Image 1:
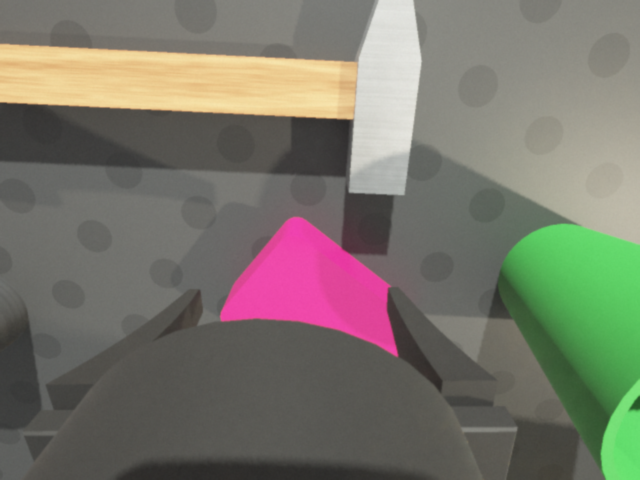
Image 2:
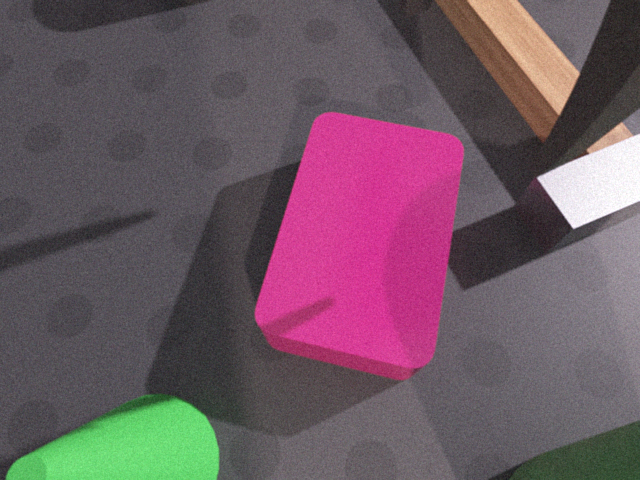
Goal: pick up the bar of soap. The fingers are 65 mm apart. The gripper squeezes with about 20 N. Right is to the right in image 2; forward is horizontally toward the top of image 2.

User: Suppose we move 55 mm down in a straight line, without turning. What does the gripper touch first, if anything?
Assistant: Nothing
